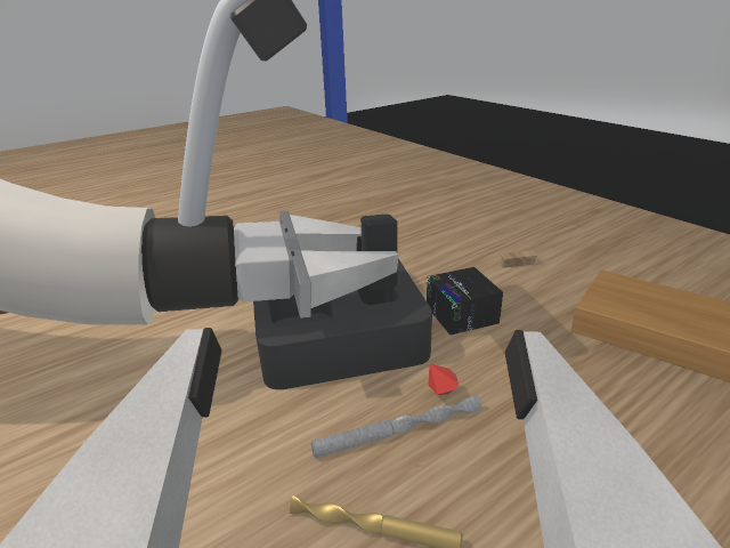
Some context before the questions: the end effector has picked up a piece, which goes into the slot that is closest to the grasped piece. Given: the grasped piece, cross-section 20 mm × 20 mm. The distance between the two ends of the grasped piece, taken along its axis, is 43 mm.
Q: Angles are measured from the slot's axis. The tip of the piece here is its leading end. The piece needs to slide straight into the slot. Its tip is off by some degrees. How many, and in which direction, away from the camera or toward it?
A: 6 degrees, toward the camera.
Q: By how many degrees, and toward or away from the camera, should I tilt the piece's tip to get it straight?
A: 6 degrees, away from the camera.
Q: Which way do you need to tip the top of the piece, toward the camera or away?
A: toward
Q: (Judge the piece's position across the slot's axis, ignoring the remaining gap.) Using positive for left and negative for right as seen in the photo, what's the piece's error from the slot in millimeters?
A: -1 mm
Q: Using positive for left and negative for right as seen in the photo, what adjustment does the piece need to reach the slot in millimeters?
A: +1 mm
